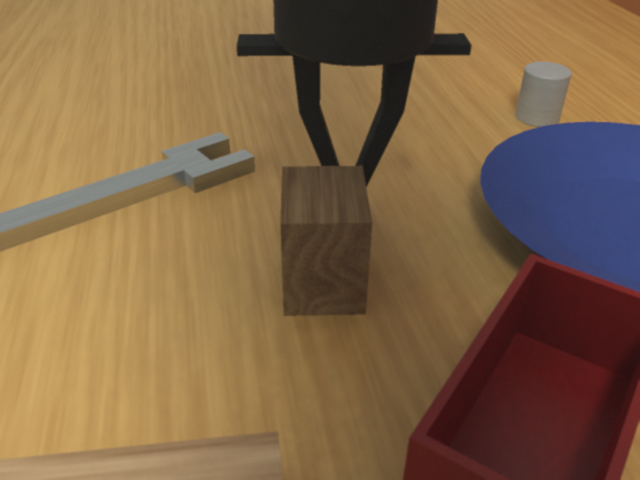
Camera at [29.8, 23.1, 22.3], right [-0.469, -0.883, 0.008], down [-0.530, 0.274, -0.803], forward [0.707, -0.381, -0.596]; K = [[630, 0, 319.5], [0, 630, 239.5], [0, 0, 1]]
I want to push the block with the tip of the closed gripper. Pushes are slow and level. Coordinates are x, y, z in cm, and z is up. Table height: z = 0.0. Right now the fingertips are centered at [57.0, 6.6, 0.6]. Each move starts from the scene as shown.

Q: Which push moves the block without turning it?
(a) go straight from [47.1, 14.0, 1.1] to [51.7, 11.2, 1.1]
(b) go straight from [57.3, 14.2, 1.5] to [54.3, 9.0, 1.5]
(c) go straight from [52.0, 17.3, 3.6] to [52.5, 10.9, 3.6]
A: (a)

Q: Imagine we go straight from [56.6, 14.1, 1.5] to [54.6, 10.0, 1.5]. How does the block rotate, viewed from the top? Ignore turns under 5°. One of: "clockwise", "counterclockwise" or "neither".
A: clockwise

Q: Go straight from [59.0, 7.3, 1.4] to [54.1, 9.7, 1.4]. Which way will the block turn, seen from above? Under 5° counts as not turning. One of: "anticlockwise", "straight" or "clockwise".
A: straight

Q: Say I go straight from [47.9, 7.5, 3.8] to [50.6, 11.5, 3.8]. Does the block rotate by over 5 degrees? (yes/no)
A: yes

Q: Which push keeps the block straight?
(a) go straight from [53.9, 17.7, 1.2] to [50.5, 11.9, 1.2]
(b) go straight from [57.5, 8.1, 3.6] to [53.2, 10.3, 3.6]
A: (b)
